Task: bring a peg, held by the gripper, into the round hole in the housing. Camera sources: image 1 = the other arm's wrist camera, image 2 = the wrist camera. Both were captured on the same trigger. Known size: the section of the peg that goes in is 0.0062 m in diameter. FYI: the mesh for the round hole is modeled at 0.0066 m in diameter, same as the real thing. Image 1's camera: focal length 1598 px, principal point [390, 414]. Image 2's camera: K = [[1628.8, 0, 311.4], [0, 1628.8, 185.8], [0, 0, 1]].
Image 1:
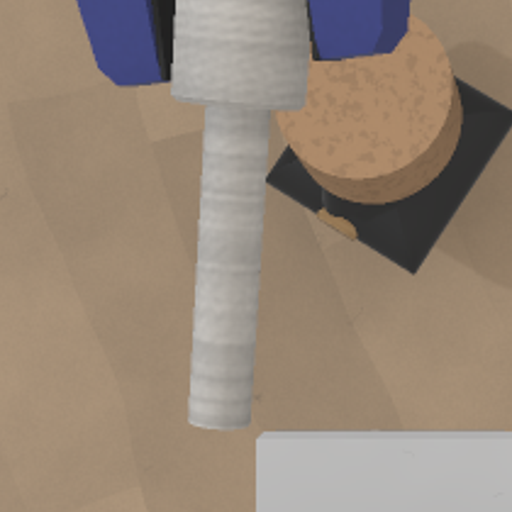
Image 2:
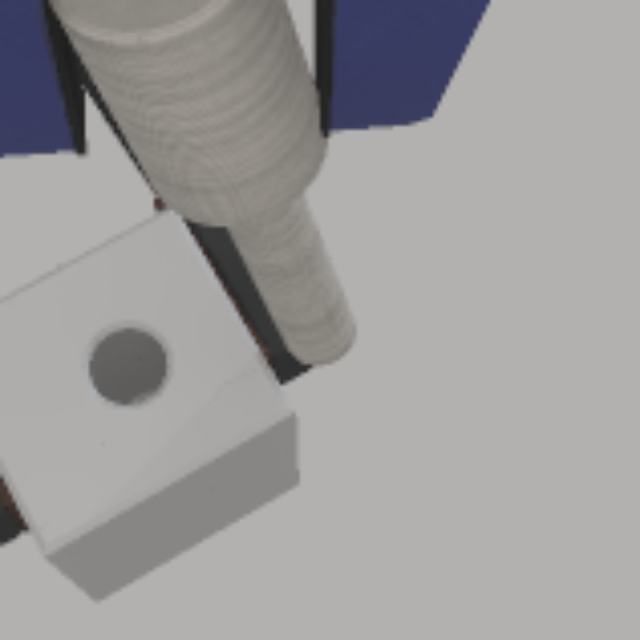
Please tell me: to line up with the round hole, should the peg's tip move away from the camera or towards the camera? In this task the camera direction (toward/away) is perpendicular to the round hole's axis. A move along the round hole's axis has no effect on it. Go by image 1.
Towards
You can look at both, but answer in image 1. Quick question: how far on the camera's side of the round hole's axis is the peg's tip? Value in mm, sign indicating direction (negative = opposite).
-6.9
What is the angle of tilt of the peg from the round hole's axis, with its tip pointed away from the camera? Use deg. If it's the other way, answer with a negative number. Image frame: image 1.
+14
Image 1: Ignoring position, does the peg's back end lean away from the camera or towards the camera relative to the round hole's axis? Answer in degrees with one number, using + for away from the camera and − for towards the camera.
-14
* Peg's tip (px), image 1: [219, 422]
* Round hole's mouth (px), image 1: [373, 431]
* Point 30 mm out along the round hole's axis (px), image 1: [373, 117]
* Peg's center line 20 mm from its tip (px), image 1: [231, 221]
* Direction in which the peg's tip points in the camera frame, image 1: [-0.08, 0.97, 0.23]
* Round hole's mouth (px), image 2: [127, 364]
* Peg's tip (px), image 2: [320, 332]
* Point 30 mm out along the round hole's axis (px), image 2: [80, 256]
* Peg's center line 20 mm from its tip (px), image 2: [271, 222]
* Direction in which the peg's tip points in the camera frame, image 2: [0.19, 0.48, 0.86]
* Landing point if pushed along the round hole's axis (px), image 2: [320, 335]
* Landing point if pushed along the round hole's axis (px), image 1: [219, 430]
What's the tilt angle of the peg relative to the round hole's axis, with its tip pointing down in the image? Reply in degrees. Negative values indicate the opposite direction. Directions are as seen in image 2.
+9
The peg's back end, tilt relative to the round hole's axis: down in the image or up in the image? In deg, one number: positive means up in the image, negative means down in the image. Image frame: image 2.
+9
